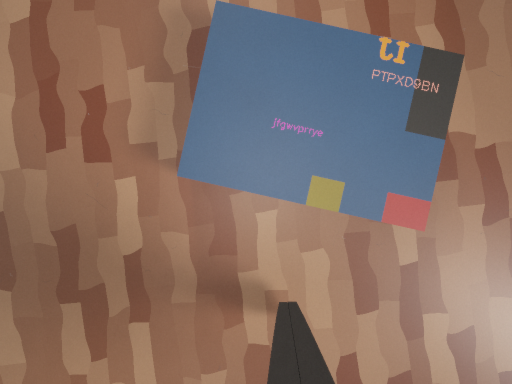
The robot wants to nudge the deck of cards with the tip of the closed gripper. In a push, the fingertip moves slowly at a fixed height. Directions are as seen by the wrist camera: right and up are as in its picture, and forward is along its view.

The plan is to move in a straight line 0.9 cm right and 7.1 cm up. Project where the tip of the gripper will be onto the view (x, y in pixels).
[307, 150]

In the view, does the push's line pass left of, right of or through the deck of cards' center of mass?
Through it

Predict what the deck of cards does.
It slides along with almost no turn.
